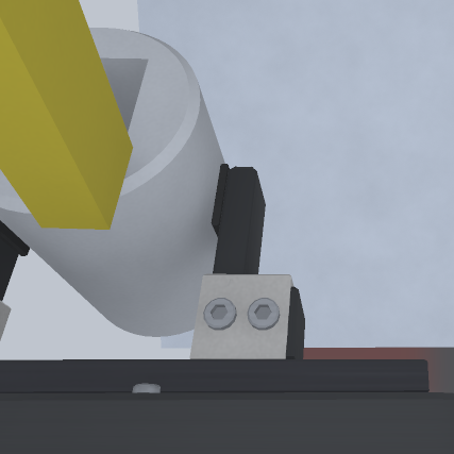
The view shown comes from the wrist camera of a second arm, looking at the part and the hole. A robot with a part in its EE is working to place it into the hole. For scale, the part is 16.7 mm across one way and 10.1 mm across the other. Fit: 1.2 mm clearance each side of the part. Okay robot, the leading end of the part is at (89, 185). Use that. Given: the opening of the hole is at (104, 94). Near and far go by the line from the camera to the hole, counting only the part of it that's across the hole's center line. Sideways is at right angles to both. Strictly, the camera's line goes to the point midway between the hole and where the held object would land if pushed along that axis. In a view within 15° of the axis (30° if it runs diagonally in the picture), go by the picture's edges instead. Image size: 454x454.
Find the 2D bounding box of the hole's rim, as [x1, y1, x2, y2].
[56, 57, 148, 135]

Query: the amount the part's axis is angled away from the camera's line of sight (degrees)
41

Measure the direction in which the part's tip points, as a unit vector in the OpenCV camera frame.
[-0.11, 0.58, 0.81]

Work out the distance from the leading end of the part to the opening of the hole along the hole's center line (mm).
3

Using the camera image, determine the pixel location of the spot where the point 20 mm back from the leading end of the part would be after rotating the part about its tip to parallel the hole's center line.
(29, 102)

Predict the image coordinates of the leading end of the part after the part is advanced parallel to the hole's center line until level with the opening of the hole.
(96, 195)

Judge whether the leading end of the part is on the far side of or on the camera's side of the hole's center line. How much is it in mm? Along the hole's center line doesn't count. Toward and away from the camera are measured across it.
20 mm to the camera's side

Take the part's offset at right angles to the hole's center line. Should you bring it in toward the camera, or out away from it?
Out away from it

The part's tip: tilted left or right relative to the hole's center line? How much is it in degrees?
6° left

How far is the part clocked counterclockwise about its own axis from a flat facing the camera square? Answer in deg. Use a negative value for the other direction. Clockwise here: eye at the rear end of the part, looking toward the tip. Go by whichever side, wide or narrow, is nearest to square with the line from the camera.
-33

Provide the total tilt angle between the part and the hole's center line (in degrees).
6

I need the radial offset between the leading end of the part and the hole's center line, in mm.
23
